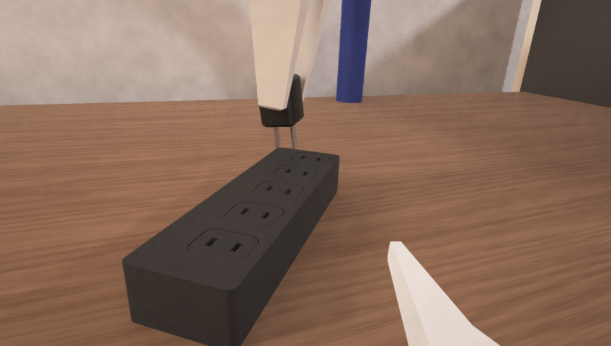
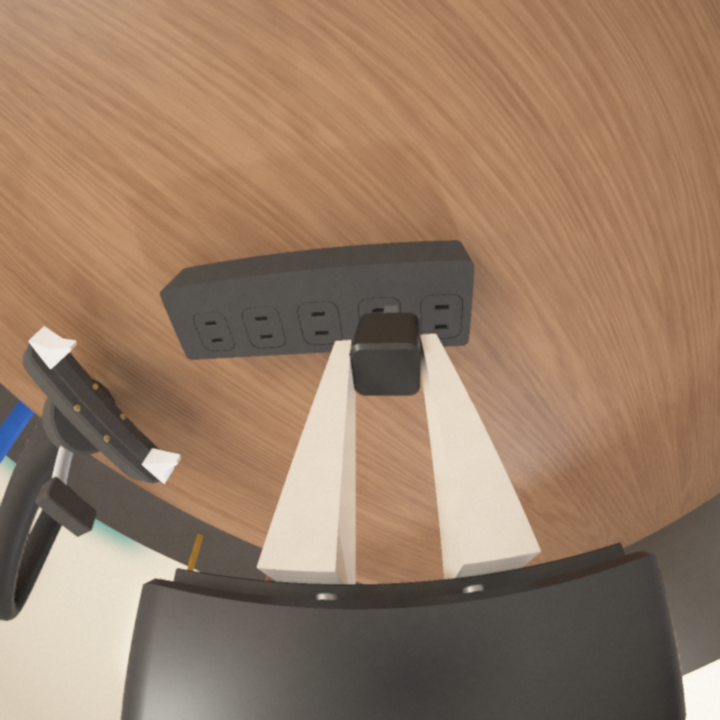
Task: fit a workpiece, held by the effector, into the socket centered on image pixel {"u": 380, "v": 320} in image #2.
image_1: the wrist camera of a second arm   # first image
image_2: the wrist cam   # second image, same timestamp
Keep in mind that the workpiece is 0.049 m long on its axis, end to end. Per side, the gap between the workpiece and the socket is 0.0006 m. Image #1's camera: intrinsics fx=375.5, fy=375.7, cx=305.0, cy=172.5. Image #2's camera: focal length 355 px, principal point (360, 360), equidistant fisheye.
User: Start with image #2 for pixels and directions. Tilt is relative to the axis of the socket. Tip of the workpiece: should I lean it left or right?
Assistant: Left.
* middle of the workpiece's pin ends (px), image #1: (286, 147)
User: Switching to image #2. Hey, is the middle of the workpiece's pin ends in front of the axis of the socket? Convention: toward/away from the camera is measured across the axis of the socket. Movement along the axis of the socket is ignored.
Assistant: yes
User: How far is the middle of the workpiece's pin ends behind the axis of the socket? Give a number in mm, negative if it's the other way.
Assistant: -10.5
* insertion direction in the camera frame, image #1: [-0.04, 0.93, 0.36]
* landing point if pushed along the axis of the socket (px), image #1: (286, 167)
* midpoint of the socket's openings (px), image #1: (296, 172)
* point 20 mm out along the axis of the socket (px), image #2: (380, 341)
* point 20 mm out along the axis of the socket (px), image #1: (297, 144)
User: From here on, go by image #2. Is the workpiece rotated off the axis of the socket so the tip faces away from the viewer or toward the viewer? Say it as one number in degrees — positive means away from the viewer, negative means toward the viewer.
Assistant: 7
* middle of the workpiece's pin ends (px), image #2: (391, 318)
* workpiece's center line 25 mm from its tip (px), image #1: (282, 112)
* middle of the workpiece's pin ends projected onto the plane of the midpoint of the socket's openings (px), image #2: (391, 303)
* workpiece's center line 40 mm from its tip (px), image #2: (386, 361)
